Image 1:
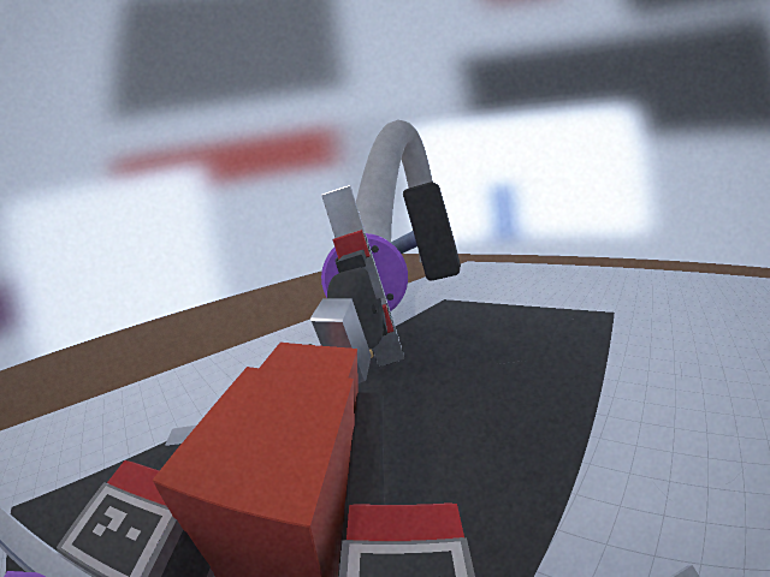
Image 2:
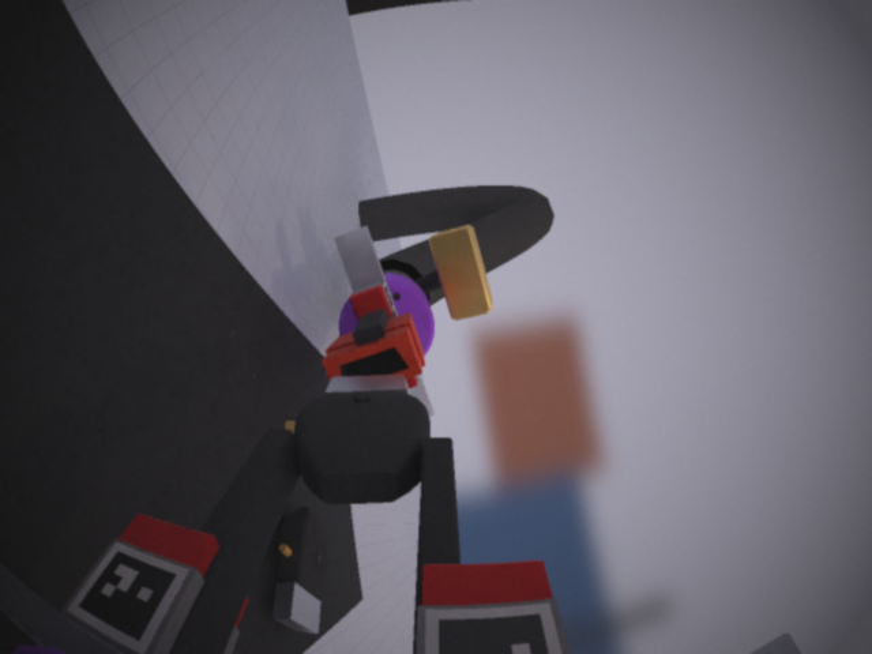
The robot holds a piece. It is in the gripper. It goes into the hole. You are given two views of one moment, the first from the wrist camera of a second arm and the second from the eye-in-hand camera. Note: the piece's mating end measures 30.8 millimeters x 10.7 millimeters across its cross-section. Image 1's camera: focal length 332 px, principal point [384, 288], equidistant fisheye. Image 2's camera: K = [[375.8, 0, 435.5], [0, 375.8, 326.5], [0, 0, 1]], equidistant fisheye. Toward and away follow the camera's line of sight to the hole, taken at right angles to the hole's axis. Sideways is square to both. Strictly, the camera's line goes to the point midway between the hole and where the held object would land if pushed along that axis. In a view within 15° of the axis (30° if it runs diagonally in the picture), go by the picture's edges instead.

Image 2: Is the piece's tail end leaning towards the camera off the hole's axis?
Yes
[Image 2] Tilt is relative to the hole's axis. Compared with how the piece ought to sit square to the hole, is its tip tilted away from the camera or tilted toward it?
Away from the camera
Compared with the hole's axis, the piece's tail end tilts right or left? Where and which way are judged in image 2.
Right
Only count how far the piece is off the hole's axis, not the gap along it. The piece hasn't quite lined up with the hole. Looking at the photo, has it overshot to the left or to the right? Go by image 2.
It has overshot to the right.
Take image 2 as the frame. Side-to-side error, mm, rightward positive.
1.9 mm
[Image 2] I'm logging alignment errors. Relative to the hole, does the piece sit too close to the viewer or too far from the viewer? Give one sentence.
It sits too close to the viewer.
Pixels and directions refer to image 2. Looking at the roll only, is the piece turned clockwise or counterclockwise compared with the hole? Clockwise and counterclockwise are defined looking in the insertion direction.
Clockwise
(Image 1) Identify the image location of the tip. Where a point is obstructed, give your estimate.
[339, 355]
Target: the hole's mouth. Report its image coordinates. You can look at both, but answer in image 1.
[322, 410]
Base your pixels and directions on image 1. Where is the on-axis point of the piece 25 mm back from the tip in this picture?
[351, 323]
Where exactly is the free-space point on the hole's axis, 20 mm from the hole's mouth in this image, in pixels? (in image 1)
[336, 373]
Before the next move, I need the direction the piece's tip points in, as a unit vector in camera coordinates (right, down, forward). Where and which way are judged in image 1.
[-0.07, 0.35, -0.93]
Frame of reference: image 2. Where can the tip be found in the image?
[369, 389]
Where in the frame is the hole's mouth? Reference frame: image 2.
[371, 368]
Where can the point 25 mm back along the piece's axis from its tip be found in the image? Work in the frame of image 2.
[366, 415]
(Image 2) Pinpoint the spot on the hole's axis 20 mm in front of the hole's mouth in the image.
[365, 382]
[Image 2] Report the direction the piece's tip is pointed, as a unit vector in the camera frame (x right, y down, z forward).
[-0.14, -0.14, 0.98]
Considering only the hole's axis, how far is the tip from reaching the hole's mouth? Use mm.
28.3 mm
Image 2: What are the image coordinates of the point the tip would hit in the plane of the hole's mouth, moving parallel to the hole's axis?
[376, 367]
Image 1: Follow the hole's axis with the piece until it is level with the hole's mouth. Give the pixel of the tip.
[319, 404]
